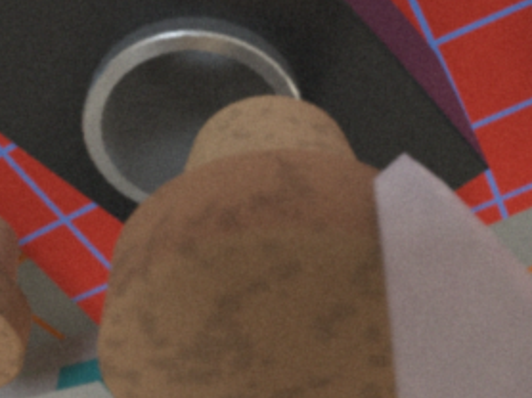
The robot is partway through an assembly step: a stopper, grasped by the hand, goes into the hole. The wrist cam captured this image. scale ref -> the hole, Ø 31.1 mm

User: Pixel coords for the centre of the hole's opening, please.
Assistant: (193, 132)

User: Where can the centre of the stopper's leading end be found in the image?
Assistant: (270, 163)

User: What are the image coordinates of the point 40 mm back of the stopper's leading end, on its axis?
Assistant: (283, 369)

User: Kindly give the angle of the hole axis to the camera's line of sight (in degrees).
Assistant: 34 degrees

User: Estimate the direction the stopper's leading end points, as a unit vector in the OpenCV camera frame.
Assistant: [0.01, -0.68, 0.74]

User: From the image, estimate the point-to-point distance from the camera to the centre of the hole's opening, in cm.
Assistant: 12.3 cm

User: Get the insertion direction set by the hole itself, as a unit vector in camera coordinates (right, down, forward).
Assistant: [0.01, -0.68, 0.73]

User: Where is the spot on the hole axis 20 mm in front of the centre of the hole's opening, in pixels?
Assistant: (187, 209)

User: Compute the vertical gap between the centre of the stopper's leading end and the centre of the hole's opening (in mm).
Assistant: 9.9 mm

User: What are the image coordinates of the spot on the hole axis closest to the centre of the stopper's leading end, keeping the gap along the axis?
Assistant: (190, 167)

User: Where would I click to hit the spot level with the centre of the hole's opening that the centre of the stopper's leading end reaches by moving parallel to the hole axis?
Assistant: (267, 128)

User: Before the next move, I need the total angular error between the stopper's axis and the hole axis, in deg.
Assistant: 0 degrees
